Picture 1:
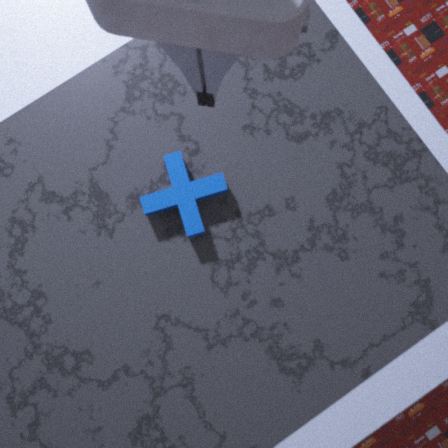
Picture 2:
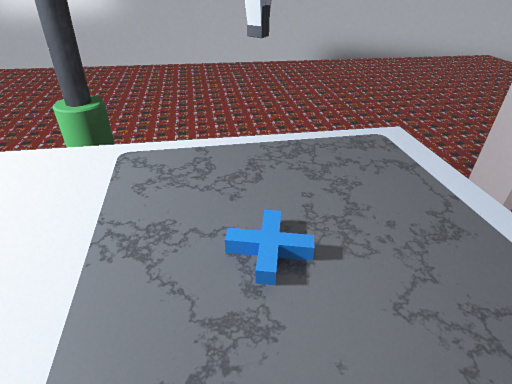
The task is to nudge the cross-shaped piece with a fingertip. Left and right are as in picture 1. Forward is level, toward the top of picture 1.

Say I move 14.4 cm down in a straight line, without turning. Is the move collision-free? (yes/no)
yes
